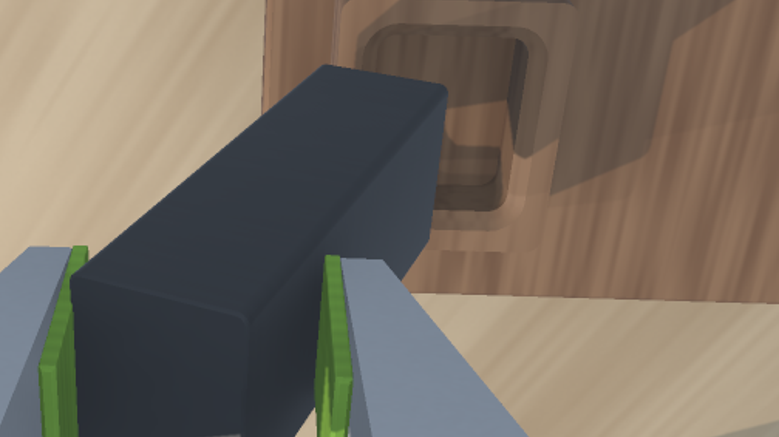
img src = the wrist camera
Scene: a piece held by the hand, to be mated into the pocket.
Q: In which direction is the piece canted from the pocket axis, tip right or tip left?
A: right

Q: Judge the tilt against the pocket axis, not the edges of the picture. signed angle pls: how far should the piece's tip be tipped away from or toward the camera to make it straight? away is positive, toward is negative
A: -8.1°

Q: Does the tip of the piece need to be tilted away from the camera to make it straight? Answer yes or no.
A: no

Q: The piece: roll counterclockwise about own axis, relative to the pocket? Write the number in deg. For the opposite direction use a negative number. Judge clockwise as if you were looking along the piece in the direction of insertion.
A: -0.6

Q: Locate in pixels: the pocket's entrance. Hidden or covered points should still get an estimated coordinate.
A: (446, 132)

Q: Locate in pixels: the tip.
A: (375, 155)

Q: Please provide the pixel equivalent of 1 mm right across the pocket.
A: 7.9

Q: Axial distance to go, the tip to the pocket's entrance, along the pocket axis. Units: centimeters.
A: 0.69 cm

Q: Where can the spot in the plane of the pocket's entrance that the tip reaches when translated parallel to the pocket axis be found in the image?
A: (370, 135)

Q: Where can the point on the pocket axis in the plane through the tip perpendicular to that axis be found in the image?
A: (453, 152)
